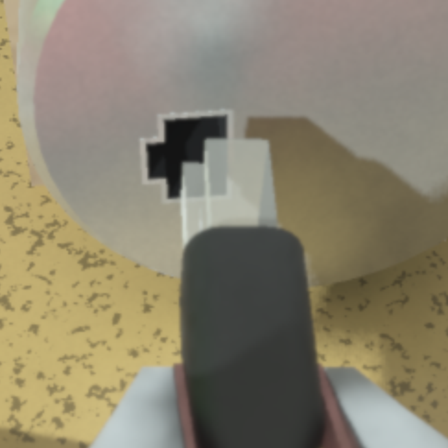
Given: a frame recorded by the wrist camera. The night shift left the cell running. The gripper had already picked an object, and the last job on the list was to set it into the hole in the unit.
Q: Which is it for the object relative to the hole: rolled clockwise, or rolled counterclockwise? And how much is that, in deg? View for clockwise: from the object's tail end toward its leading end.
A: 4.5 degrees clockwise
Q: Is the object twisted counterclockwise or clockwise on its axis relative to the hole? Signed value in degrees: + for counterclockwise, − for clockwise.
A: -4.5
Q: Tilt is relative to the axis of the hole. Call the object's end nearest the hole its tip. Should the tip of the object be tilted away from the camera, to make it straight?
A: No
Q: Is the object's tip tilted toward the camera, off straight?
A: No.
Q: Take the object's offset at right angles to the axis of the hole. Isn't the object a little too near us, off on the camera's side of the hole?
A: Yes
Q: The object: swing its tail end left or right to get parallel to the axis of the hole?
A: Right
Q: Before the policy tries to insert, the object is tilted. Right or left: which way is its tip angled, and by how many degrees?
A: Right, 1.6 degrees
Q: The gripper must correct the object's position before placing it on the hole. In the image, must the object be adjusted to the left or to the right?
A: To the left
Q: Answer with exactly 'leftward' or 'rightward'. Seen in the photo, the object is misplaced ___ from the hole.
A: rightward
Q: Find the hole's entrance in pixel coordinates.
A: [196, 158]
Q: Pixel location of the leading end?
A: [232, 180]
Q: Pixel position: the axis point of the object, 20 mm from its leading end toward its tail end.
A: [242, 308]
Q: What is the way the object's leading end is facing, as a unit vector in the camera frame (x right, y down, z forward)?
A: [0.02, -0.76, 0.65]
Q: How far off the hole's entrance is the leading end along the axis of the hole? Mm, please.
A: 10.1 mm
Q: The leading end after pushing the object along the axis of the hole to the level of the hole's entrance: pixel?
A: [225, 121]
